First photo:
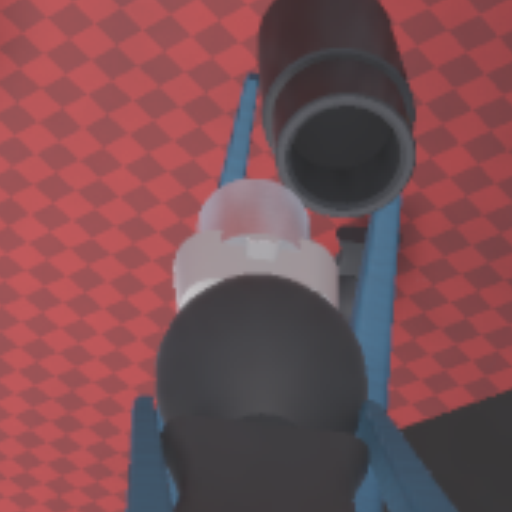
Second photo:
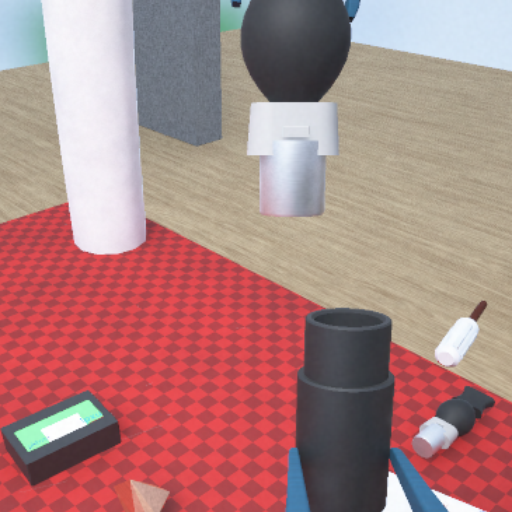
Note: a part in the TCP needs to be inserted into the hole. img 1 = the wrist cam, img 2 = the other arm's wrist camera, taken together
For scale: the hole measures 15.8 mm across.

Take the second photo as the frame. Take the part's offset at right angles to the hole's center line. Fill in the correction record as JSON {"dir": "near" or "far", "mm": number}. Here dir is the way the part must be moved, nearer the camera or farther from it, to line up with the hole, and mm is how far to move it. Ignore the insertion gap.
{"dir": "far", "mm": 2}
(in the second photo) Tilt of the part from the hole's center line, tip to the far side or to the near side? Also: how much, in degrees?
0°
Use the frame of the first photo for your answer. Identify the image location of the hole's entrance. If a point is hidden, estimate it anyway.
(345, 157)
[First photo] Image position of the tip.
(253, 225)
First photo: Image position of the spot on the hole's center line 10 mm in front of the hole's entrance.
(351, 188)
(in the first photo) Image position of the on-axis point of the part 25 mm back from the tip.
(257, 327)
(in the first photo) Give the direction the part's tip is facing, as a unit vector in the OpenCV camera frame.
[0.12, -0.39, 0.91]
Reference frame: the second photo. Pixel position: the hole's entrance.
(348, 317)
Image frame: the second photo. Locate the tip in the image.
(291, 214)
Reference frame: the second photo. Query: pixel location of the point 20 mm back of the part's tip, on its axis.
(293, 120)
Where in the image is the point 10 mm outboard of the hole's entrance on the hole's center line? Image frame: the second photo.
(350, 275)
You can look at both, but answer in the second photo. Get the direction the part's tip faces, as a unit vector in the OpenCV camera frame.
[0.00, 0.96, 0.27]
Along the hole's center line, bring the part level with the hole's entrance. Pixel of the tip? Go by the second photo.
(289, 317)
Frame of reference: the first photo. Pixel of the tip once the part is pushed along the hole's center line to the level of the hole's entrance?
(249, 148)
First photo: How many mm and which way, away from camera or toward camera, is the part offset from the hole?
3 mm toward the camera.
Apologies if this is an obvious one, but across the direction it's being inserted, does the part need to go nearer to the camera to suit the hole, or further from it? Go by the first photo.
further
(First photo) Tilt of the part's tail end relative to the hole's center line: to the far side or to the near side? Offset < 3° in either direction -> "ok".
ok
